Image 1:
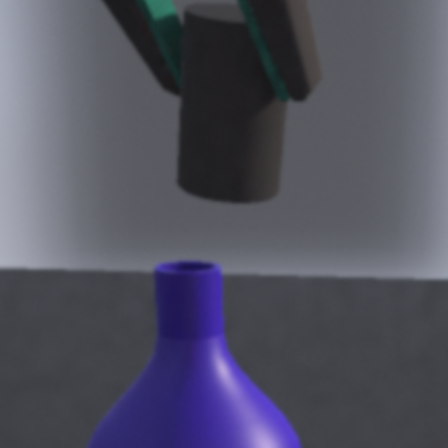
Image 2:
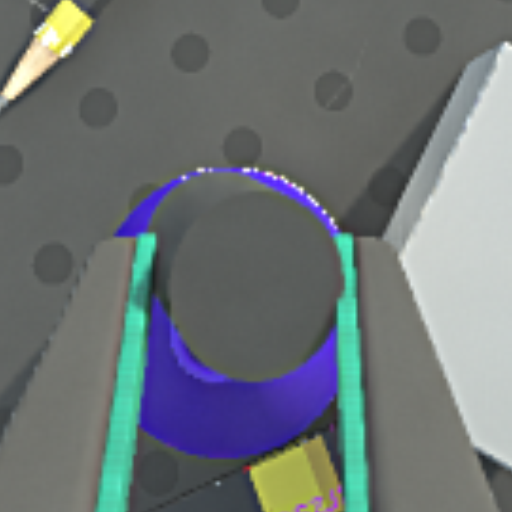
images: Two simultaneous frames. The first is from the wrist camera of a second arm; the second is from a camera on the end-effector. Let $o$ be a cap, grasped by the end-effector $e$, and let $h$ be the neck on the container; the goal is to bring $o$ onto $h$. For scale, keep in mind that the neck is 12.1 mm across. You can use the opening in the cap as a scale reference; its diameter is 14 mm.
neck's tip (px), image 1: (187, 266)
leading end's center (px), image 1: (228, 187)
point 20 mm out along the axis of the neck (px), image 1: (183, 151)
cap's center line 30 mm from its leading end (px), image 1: (239, 13)
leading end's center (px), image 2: (218, 248)
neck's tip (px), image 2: (216, 333)
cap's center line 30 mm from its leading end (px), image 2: (257, 284)
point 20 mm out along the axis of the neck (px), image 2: (209, 350)
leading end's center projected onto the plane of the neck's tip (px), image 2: (222, 244)
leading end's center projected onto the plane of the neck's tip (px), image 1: (229, 258)
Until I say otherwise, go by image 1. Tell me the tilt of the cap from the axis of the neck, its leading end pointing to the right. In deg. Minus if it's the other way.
-5
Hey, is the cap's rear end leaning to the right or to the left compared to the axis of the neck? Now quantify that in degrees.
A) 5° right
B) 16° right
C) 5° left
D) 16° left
A
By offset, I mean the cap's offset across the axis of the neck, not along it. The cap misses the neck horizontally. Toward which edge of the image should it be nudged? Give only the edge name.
left
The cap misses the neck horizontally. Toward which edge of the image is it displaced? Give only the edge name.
right
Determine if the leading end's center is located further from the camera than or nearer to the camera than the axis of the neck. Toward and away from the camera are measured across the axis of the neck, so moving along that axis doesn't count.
further
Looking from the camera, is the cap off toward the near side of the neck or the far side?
Far side
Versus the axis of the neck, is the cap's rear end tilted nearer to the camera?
yes
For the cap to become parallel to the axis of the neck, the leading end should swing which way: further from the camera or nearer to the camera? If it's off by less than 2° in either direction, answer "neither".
nearer
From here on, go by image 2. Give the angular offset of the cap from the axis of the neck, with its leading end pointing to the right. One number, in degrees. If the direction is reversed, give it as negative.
-10
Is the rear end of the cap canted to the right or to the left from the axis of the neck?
right
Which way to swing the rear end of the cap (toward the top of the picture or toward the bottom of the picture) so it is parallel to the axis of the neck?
up
